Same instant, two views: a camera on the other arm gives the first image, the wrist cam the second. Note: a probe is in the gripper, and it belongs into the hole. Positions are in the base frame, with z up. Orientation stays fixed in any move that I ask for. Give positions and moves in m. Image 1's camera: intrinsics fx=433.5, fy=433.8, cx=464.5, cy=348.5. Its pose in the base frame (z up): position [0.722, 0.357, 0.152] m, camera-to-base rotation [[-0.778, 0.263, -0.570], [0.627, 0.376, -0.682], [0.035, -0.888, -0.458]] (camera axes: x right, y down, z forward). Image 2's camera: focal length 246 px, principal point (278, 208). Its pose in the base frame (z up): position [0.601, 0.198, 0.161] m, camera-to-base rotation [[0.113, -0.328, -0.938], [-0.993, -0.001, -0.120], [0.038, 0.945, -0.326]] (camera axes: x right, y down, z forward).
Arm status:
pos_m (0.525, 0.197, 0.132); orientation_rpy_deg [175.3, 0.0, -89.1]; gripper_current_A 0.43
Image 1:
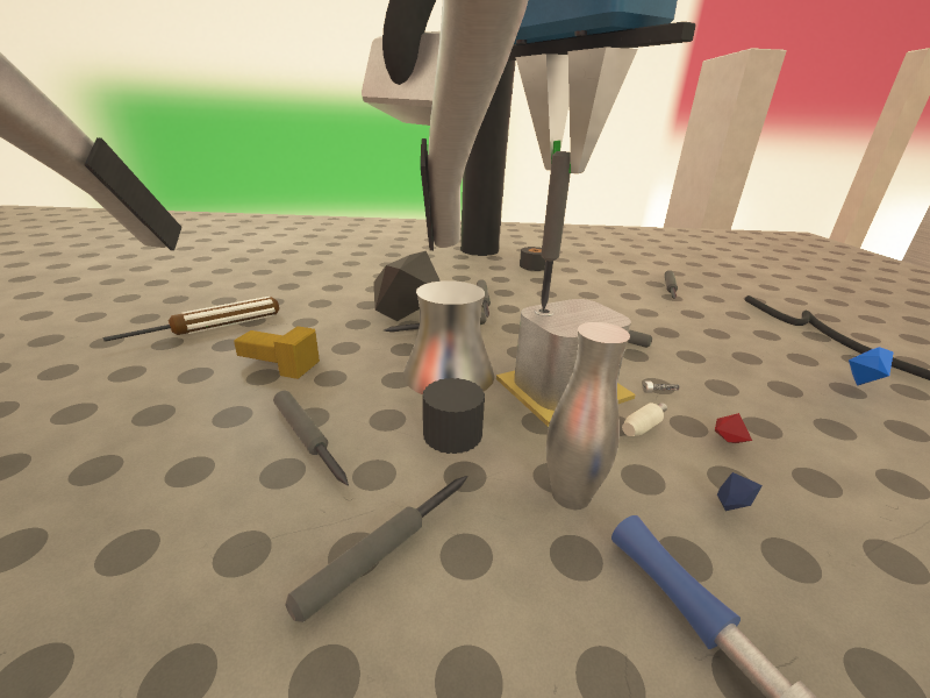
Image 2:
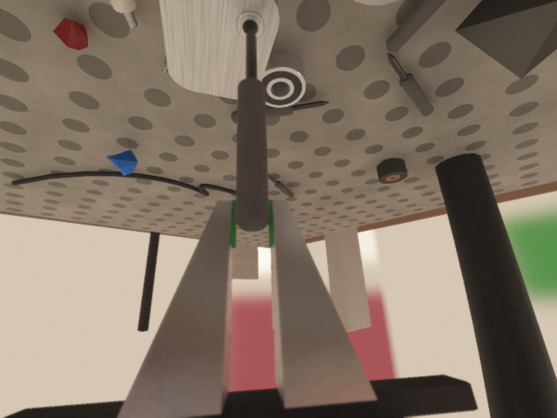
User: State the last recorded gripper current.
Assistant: 0.43 A
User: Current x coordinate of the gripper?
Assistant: 0.525
